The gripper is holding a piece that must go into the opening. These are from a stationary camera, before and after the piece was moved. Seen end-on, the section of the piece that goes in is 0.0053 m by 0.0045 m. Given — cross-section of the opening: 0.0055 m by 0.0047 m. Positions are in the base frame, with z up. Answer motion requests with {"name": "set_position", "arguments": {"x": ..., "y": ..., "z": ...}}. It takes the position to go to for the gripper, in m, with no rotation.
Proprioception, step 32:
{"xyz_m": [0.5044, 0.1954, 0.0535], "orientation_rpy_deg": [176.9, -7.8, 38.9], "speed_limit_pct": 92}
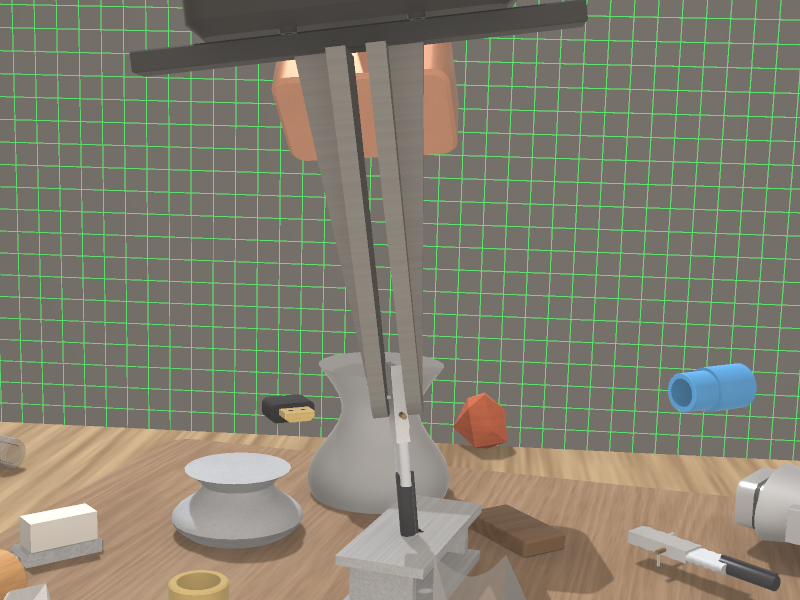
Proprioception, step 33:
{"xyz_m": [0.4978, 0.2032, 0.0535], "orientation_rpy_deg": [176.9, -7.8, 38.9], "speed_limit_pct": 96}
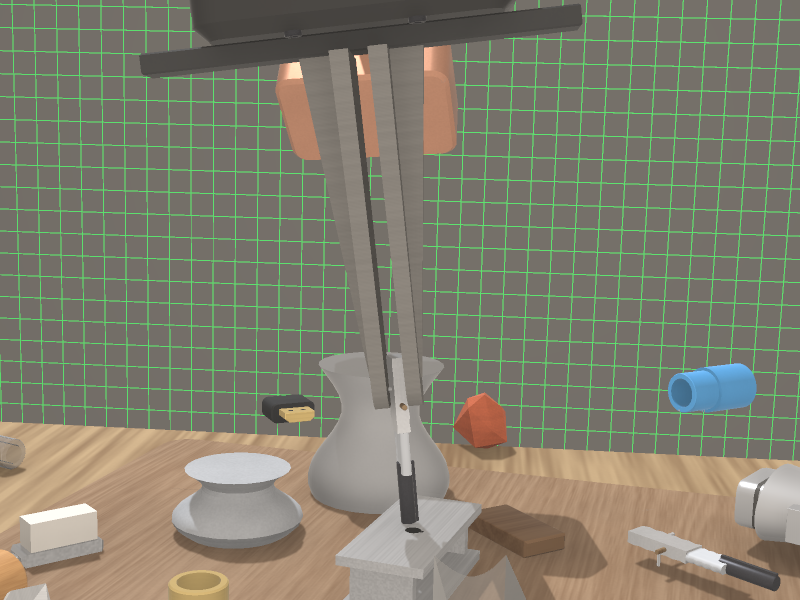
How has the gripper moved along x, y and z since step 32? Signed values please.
[-0.0066, 0.0078, 0.0000]
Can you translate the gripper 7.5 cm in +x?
{"name": "set_position", "arguments": {"x": 0.5728, "y": 0.2032, "z": 0.0535}}
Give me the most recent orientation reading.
[176.9, -7.8, 38.9]
